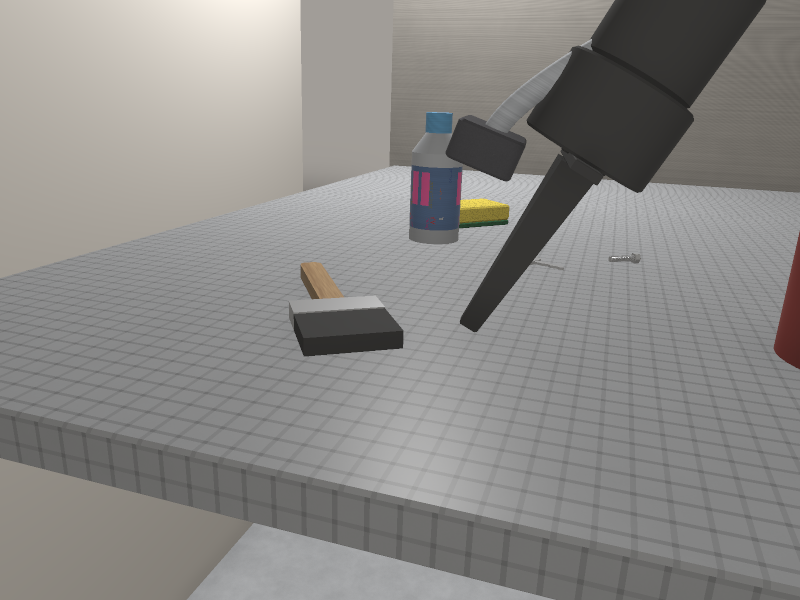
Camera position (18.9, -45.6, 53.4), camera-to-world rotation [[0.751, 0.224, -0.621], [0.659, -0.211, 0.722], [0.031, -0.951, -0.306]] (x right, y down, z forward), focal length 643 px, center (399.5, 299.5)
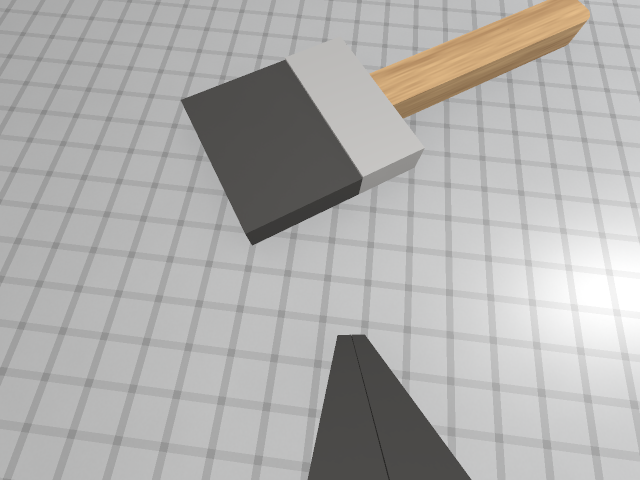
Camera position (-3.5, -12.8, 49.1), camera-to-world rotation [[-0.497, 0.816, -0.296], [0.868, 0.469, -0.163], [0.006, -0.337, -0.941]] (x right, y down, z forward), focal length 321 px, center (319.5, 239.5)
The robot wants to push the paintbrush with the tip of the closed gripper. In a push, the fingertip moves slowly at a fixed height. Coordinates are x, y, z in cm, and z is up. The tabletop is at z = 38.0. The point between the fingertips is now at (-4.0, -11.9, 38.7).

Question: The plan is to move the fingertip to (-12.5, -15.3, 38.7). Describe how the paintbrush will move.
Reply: It slides along with almost no turn.

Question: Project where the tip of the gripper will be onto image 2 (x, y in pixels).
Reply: (375, 115)

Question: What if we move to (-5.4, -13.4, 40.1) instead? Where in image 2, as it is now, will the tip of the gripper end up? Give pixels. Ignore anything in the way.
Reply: (330, 280)
